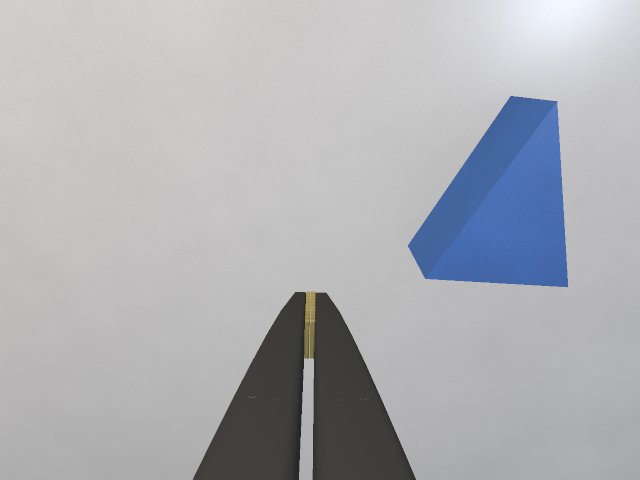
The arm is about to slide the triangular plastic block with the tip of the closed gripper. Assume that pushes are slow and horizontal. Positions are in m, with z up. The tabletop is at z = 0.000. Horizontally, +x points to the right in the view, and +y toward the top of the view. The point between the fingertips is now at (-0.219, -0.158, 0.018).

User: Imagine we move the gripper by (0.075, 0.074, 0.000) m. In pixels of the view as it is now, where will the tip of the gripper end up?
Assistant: (544, 115)

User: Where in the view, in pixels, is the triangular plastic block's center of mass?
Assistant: (495, 216)

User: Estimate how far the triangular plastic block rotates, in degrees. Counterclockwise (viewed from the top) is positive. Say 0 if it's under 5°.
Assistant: -13

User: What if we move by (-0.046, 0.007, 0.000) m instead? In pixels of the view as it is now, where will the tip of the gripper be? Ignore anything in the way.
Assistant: (194, 295)

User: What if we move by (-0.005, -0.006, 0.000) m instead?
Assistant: (299, 321)
